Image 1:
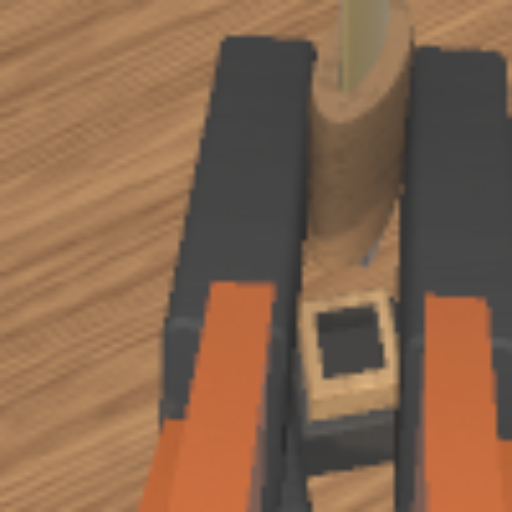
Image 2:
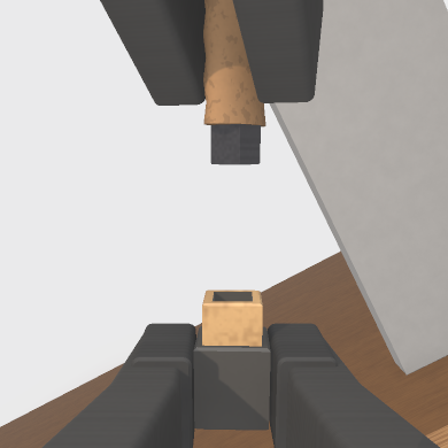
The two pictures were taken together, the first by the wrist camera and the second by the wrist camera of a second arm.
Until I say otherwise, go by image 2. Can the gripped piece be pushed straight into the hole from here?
Not yet. Roll the gripped piece 35 deg anticlockwise, as seen from its rear end. Move the gripped piece 3.0 mm nearer to the camera. Then slide it straight in.
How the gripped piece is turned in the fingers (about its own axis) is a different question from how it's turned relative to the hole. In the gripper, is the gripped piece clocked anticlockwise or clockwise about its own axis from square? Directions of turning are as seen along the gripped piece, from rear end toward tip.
Clockwise
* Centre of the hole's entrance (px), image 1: (350,340)
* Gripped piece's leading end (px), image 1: (353,228)
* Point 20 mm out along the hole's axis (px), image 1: (354,272)
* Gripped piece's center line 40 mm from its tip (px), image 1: (363,48)
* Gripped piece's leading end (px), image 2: (235,164)
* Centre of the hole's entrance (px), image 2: (232,296)
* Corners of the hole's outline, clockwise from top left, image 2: (214,291), (252,291), (252,301), (212,301)
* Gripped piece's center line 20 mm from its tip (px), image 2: (236,46)
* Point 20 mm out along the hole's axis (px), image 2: (233,188)
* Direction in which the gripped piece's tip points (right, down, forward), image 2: [0.00, 0.97, 0.23]
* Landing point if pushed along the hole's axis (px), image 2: (234,292)
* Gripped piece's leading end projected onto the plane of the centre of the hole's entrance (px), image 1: (348,313)
